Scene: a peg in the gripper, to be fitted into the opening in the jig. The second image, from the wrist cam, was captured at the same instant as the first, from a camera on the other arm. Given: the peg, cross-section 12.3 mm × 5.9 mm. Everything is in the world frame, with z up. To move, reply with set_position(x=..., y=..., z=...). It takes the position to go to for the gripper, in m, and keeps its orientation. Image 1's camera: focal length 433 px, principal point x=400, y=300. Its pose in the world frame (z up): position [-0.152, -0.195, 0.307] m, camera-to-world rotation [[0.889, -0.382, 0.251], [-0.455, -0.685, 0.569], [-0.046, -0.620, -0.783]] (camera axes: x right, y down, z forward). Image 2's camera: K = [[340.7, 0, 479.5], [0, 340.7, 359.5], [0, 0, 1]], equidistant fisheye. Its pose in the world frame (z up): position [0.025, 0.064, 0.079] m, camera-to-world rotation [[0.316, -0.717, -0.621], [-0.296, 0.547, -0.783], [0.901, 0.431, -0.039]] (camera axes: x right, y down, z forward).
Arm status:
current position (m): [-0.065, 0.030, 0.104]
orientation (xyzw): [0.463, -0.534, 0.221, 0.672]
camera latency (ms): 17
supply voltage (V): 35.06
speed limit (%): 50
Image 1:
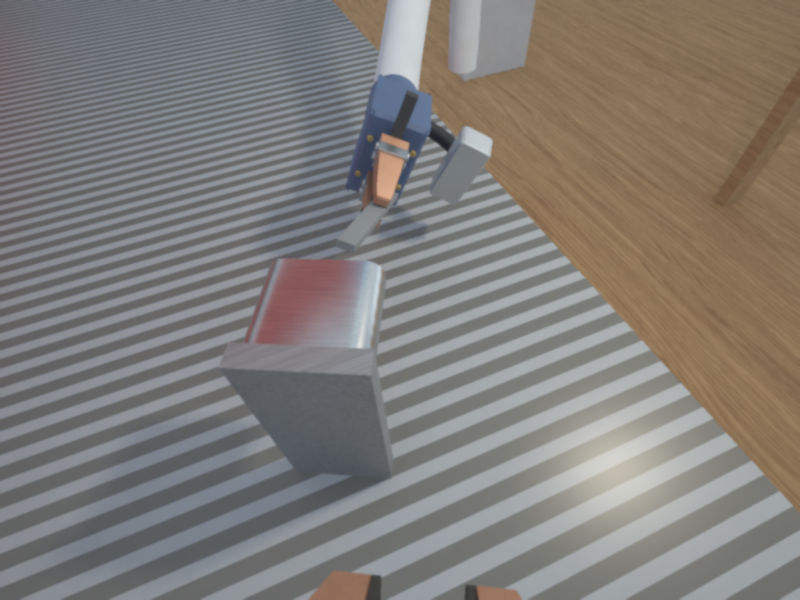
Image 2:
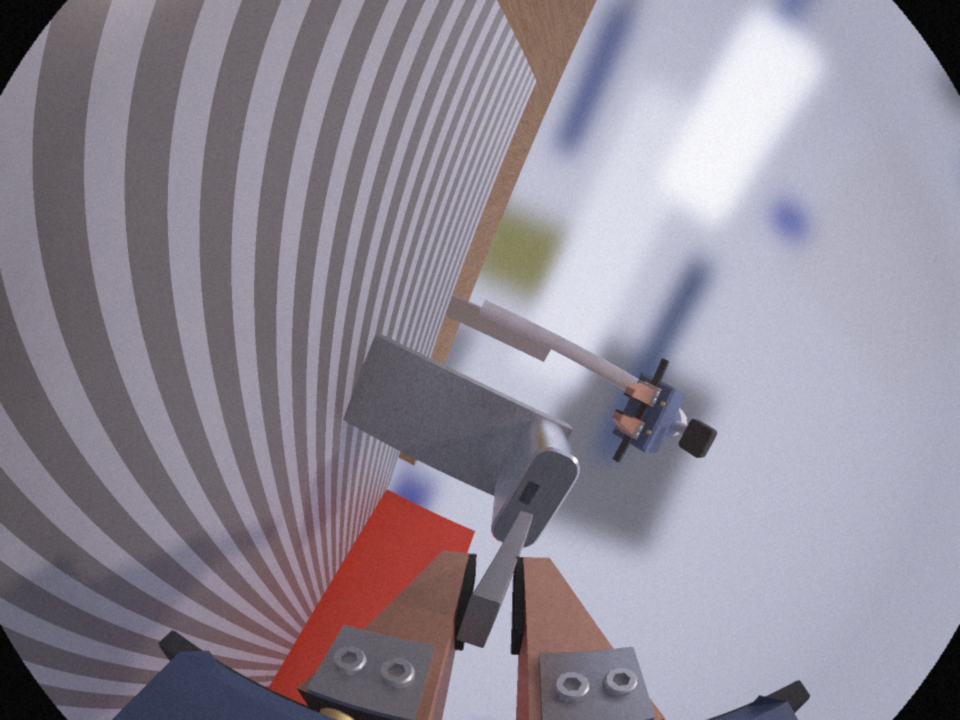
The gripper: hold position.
set_position(x=-0.065, y=0.030, z=0.104)
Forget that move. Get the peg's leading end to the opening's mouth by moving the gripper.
set_position(x=-0.081, y=0.002, z=0.108)
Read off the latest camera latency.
17 ms
